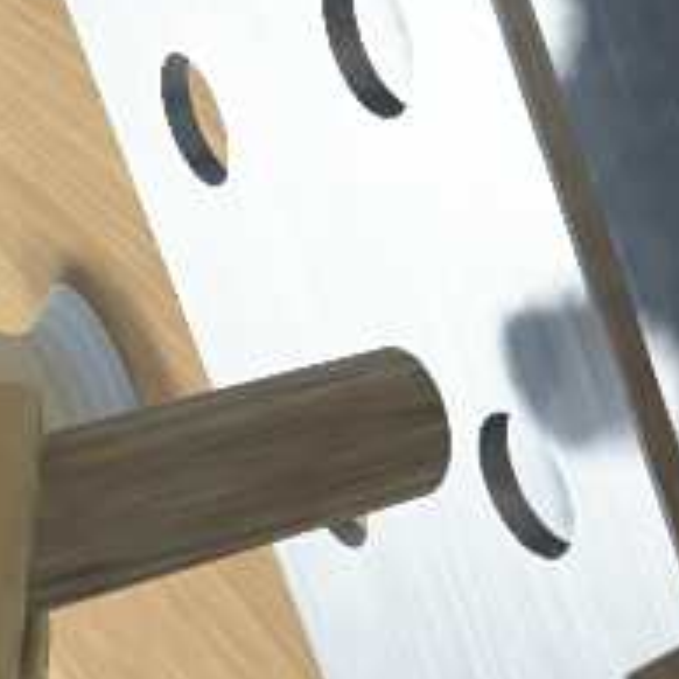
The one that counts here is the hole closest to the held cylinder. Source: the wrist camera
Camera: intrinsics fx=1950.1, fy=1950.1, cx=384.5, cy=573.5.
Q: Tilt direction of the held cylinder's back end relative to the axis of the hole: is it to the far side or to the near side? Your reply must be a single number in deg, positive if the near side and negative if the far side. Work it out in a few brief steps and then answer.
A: If it were straight, the held cylinder would be seen about 64° from end-on
It's seen about 57° from end-on
Its back end leans 64 - 57 = 7° to the near side, so its leading end points to the far side
Answer: 7
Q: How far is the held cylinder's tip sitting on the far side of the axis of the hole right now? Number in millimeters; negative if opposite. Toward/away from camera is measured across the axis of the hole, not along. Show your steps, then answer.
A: Leading end at (404, 421), hole at (524, 486)
Gap along the axis ≈ 9.0 mm
Pushed straight in, it lands at (494, 382)
Its miss has a component of 15.1 px to the near side
Scale that way ≈ 5.65 px/mm
Offset = 15.1 / 5.65 = 2.7 mm
Answer: -2.7
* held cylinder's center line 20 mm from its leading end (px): (193, 480)
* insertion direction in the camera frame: [0.83, -0.40, 0.39]
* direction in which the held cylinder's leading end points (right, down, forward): [0.81, -0.27, 0.52]
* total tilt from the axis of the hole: 10 deg
